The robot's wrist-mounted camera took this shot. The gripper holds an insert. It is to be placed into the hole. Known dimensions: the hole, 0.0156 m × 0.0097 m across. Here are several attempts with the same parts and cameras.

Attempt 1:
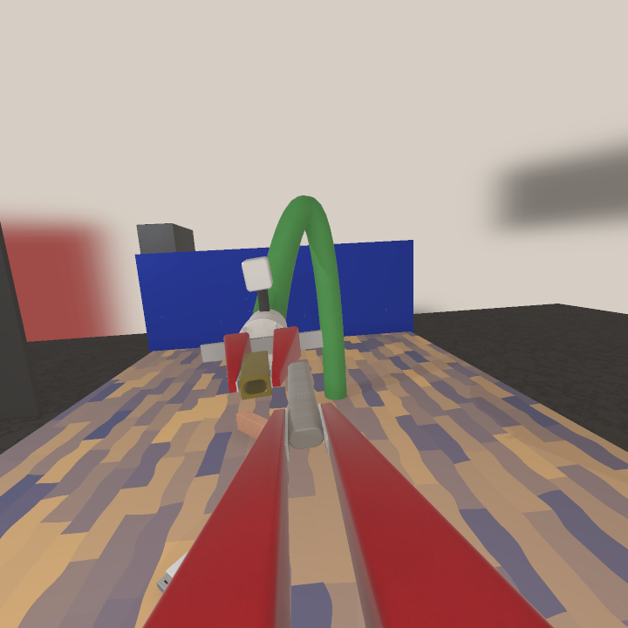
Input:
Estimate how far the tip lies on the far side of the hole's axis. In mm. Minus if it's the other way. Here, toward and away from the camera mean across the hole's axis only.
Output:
-8.5
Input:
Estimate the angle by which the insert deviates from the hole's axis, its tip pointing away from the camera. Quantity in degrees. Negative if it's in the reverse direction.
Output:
-1
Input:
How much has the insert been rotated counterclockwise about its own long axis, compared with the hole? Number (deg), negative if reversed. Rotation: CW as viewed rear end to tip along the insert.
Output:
0
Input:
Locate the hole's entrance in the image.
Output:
(255, 387)
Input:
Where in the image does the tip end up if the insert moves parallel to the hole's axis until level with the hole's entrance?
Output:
(298, 367)

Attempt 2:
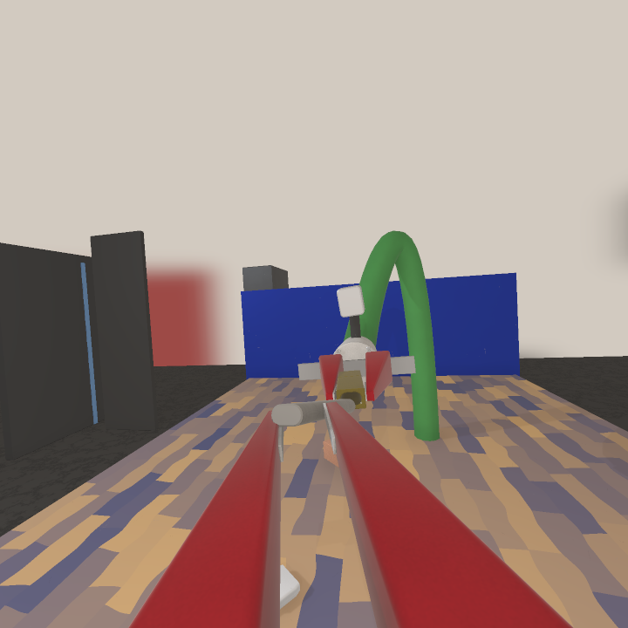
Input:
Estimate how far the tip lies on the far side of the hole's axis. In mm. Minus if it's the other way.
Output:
+0.1
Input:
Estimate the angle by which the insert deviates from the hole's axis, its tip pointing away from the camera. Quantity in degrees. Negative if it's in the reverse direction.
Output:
+14
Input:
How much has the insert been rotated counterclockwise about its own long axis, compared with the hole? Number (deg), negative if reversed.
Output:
0
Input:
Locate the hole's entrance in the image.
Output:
(351, 399)
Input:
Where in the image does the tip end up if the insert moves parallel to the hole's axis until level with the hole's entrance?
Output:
(344, 399)

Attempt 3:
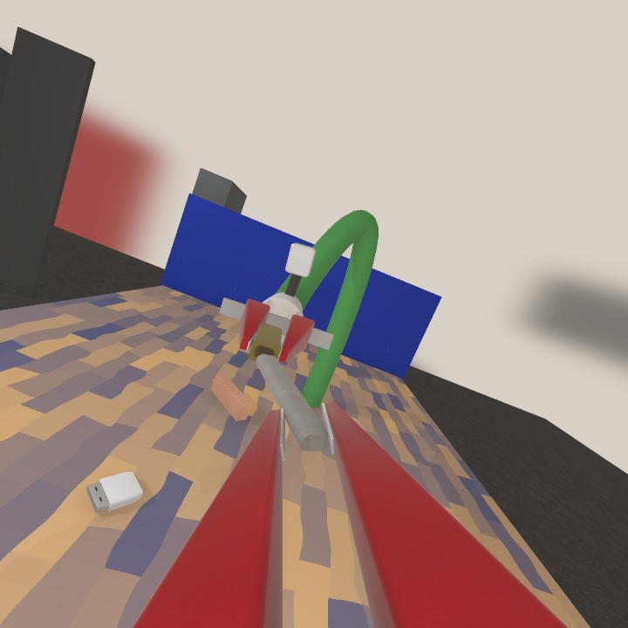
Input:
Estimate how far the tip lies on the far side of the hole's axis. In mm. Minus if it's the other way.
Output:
-1.0
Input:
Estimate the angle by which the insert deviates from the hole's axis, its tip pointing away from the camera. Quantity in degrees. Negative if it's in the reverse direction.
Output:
-2
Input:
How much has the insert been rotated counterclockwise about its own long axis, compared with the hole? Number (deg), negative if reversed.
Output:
0
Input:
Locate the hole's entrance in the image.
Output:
(264, 353)
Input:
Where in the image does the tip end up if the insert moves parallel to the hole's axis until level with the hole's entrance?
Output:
(268, 353)

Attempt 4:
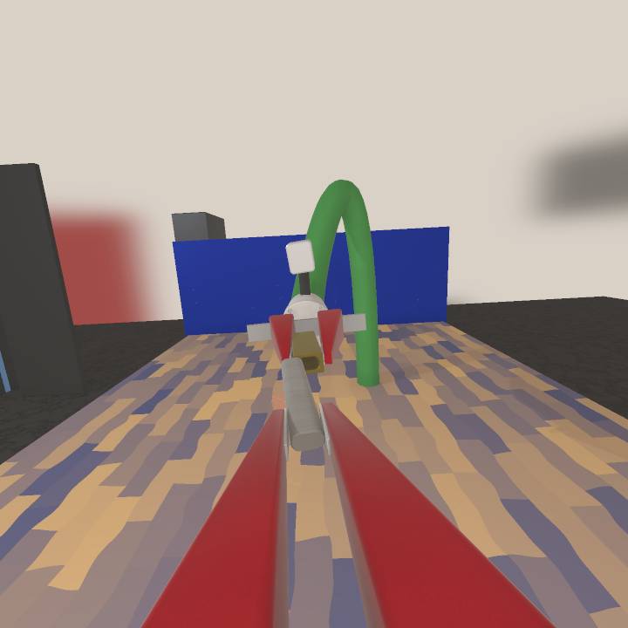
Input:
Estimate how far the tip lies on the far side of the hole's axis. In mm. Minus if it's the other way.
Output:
-2.8
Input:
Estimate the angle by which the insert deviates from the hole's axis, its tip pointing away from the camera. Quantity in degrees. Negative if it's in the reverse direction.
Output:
-3
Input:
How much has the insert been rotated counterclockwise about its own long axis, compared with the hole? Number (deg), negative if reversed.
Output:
0
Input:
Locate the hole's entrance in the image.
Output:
(308, 364)
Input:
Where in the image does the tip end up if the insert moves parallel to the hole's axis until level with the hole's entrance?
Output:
(291, 362)

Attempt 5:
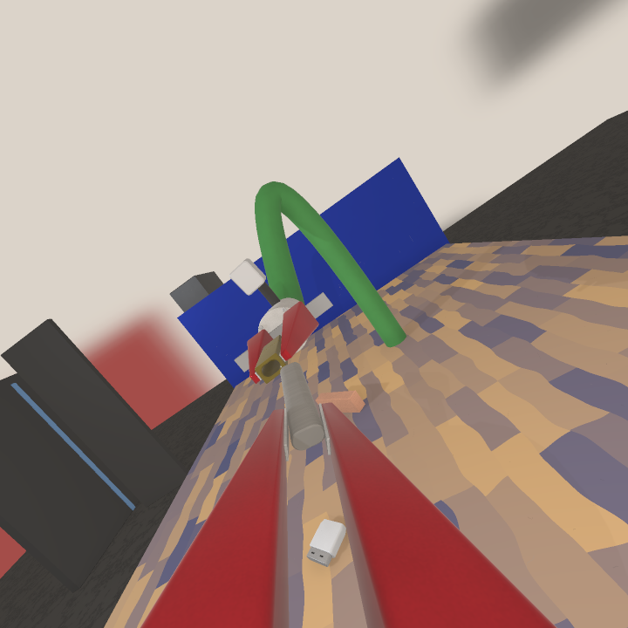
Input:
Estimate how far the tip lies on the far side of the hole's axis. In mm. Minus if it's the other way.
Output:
-7.0
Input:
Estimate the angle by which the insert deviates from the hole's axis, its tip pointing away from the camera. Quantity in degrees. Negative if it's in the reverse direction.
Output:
0
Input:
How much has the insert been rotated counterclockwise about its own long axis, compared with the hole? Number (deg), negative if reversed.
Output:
-16
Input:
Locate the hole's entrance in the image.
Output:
(271, 368)
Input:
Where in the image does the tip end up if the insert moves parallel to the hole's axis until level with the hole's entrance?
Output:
(290, 362)

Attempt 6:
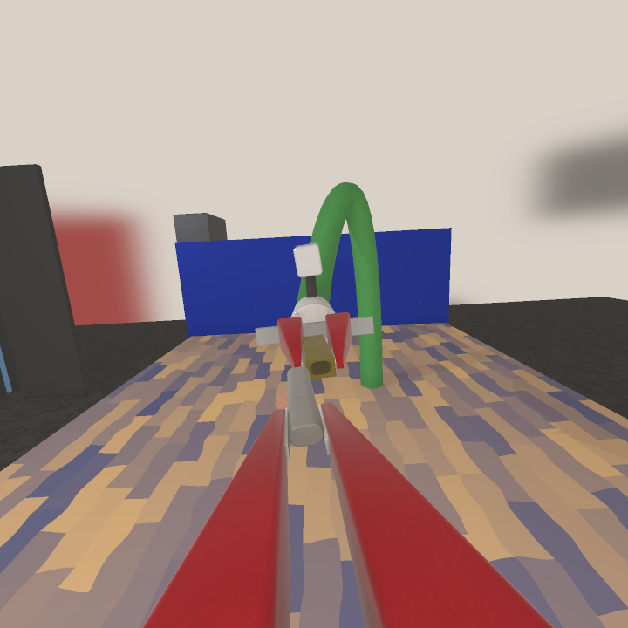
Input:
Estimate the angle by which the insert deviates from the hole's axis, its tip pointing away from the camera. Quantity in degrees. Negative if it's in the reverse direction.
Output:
+3
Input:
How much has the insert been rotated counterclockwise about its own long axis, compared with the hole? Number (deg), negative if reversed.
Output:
0
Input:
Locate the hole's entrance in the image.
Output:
(321, 368)
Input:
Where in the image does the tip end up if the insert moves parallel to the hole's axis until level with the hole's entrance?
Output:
(297, 371)
